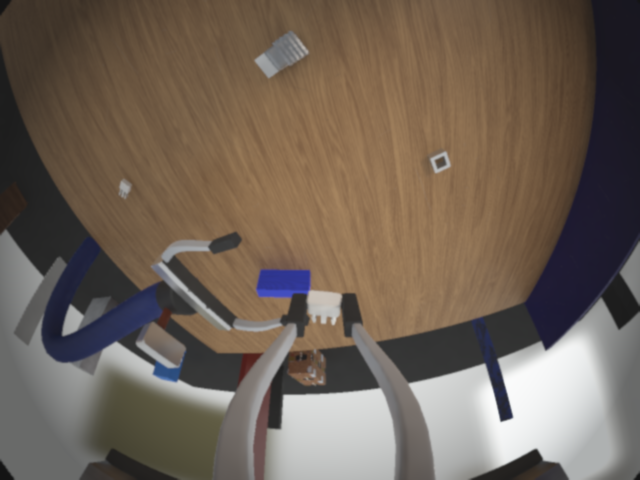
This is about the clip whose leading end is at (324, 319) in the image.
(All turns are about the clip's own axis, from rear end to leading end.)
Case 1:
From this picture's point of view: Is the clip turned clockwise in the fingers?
Yes

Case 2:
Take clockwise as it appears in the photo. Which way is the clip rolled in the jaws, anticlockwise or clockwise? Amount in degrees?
7.3° clockwise
